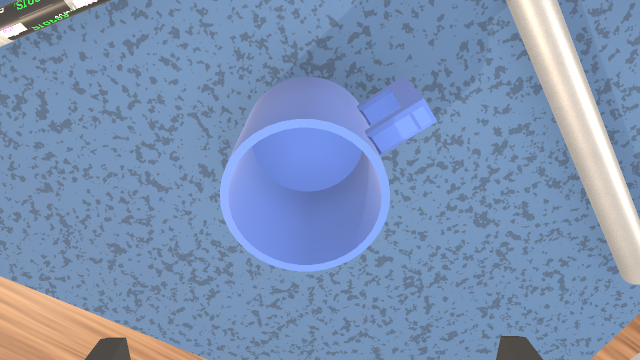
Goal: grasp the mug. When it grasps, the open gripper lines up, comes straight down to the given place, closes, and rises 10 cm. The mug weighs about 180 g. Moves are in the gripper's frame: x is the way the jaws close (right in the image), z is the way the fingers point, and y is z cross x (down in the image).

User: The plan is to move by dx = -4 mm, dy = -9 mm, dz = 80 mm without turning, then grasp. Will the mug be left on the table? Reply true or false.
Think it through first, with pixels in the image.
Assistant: Open fingertips: (185, 193) and (423, 193)
Their height above the table: 77 mm
Way in: clear.
The fingers overlap it by 4 mm from their tips.
Width at the pads: 70 mm
Once gripped, the pads press on it head-on.
Weight: about 180 g
Center of mass: (317, 154), 11 mm horizontally from the middle of where it's gripped
The pads can hold that.
Answer: false

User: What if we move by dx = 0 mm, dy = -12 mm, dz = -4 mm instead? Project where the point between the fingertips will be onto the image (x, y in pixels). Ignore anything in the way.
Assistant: (314, 325)

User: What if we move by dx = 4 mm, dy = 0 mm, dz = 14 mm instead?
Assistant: (327, 315)

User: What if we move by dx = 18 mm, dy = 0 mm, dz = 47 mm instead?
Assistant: (364, 253)
